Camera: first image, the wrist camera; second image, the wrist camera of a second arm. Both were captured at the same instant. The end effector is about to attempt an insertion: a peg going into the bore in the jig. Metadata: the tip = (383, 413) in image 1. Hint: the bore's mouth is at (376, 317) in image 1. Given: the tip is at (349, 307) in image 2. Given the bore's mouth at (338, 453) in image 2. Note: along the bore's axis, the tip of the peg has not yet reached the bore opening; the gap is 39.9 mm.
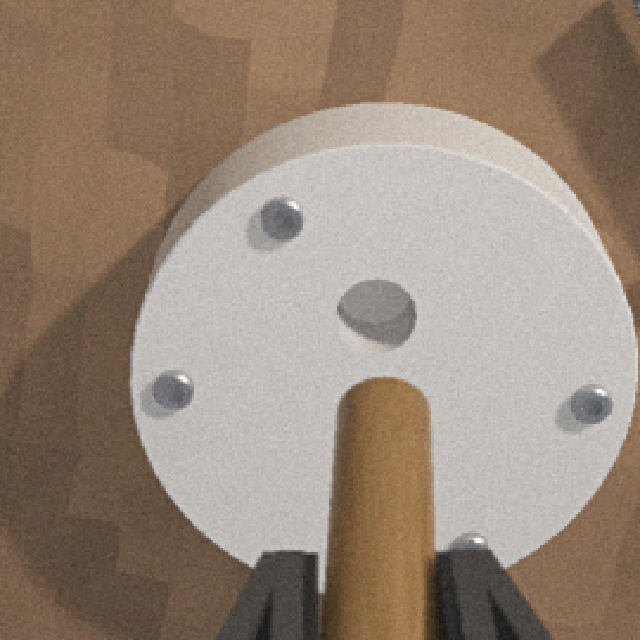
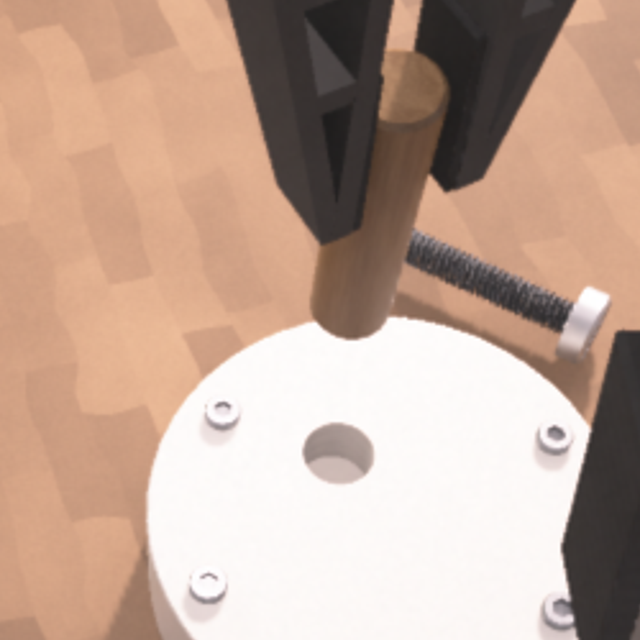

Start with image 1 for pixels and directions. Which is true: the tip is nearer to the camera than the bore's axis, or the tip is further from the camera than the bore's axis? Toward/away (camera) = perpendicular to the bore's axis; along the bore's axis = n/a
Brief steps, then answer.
Image 1: tip at (383, 413), bore at (376, 317)
Image 2: tip at (349, 307), bore at (338, 453)
Let g be the gap along the axis, d the offset away from image 1's camera, and s the offset to the right in image 1
s ≈ 0.2 mm
In image 1 it looks 13.0 mm out along the axis: 0.41 g + 0.91 d = 13.0
In image 2 it looks 23.2 mm out along the axis: 0.52 g - 0.62 d + 0.59 s = 23.2
Solving: g = 40.0 mm, d = -3.7 mm
Final answer: Nearer
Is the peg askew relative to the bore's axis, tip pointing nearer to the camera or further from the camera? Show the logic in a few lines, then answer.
If it were straight, the peg would be seen about 28° from end-on
It's seen about 34° from end-on
Its tail end leans 34 - 28 = 6° further from the camera, so its tip points nearer to the camera
Final answer: Nearer
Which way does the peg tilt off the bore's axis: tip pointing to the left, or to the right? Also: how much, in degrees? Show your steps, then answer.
Tip at (383, 413)
30 mm back along its center line: (380, 554)
If it were straight, that would be at (392, 534)
The difference has a component of 12.5 px to the left
At about 8.48 px/mm, that's 12.5 / 8.48 = 1.5 mm
Its tail end leans asin(1.5 / 30) = 3° that way, so its tip points to the right
Final answer: Right, 3°
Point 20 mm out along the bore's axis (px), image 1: (379, 372)
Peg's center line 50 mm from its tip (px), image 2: (393, 110)
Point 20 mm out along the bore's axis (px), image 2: (349, 393)
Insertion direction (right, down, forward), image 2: [-0.03, 0.46, 0.89]
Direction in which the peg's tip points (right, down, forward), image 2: [-0.04, 0.36, 0.93]
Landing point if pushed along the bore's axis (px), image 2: (328, 437)
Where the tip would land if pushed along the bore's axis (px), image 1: (375, 295)
